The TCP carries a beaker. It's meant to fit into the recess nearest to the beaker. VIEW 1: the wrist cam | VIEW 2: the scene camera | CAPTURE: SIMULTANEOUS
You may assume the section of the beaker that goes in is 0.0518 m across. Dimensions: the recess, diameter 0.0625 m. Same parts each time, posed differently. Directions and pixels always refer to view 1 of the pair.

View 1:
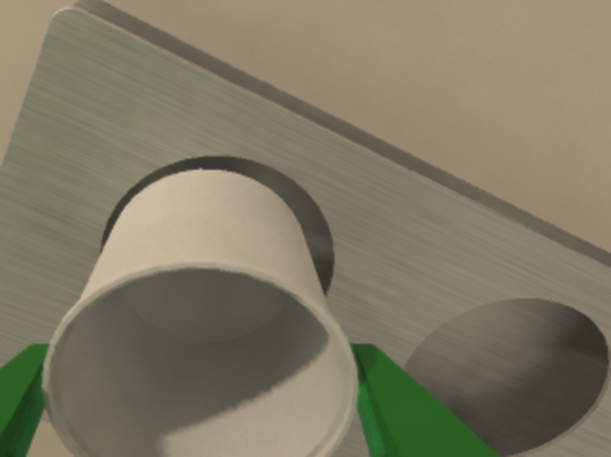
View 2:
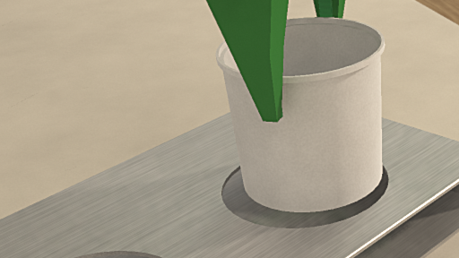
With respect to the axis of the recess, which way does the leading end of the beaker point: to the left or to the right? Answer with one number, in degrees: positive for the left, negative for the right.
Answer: 0

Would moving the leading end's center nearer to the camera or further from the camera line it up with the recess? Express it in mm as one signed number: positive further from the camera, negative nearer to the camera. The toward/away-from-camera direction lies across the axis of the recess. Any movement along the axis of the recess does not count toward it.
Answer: +2.3

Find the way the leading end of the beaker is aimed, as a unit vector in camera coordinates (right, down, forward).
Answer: [0.00, -0.45, 0.89]

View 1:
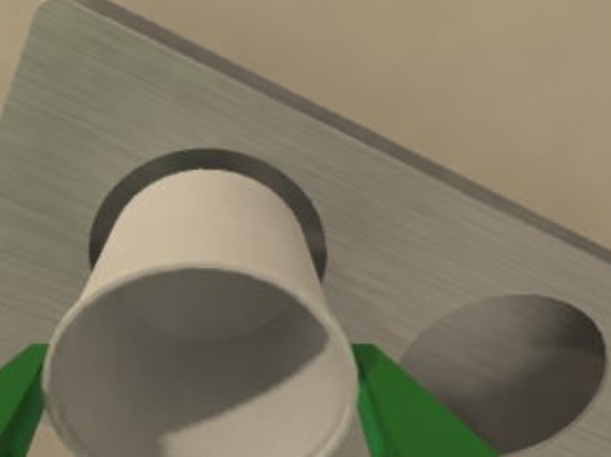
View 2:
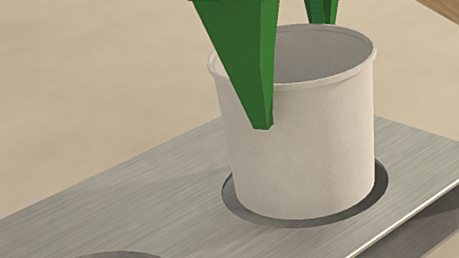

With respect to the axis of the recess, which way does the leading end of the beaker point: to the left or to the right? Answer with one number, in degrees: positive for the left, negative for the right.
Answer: 0

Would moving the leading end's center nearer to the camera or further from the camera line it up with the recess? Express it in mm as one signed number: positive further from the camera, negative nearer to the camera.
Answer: 0.0

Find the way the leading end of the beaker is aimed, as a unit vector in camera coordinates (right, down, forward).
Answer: [0.00, -0.45, 0.89]

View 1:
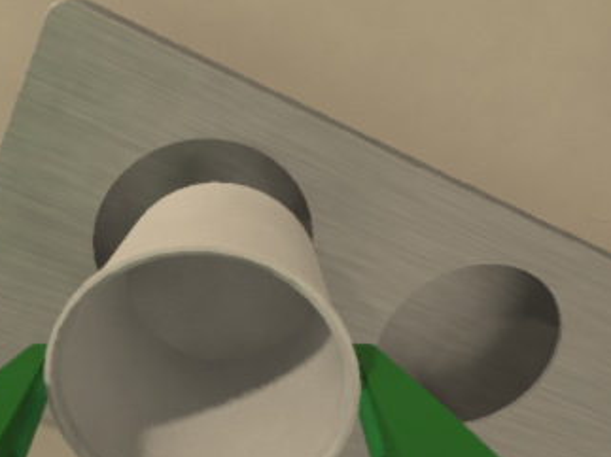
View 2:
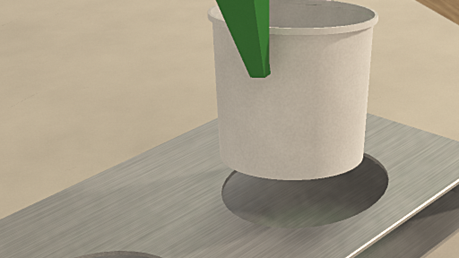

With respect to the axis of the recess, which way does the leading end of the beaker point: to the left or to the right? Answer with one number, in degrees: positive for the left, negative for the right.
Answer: -9

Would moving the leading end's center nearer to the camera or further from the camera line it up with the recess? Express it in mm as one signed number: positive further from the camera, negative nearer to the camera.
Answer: -3.3

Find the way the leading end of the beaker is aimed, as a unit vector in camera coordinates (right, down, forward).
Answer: [0.06, -0.35, 0.94]

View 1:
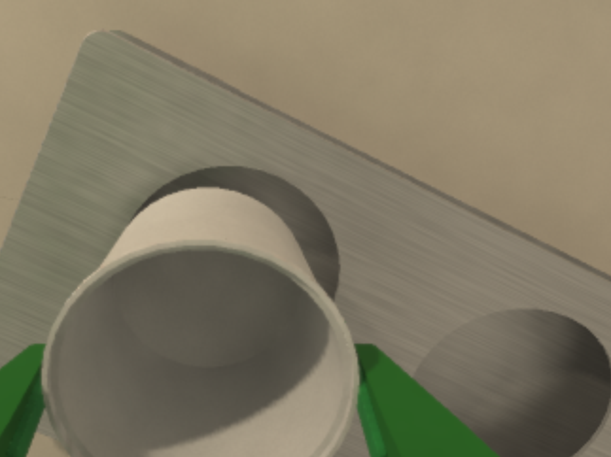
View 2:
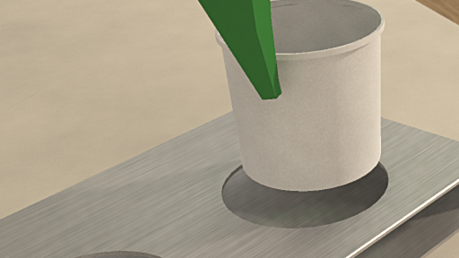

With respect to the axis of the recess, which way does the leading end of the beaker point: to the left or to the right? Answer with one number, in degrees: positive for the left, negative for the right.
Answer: 0

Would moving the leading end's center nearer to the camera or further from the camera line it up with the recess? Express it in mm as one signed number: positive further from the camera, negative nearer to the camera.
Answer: +1.3

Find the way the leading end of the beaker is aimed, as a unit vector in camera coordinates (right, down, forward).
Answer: [0.00, -0.31, 0.95]
